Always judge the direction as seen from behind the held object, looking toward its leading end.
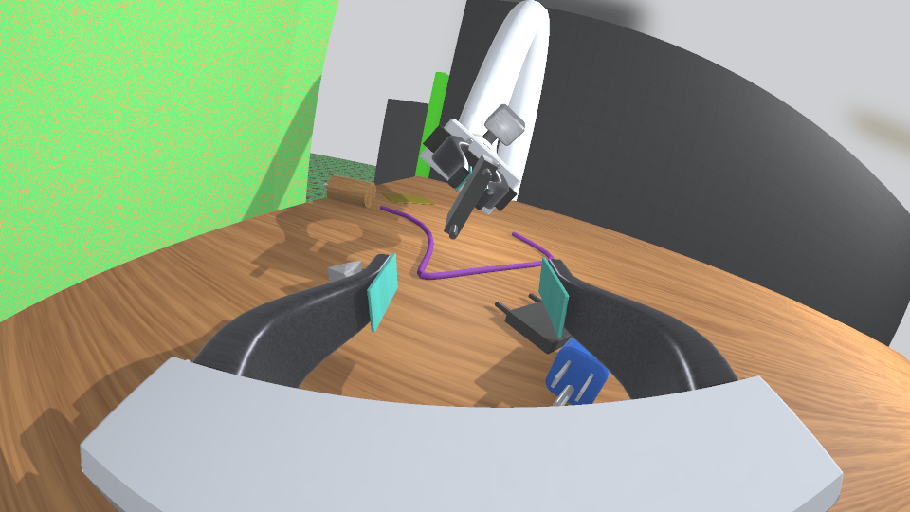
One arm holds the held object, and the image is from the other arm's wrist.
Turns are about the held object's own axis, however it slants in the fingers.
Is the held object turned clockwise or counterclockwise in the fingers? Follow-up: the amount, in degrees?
clockwise, 12.6°
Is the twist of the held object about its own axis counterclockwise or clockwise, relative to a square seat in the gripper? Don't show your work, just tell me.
clockwise
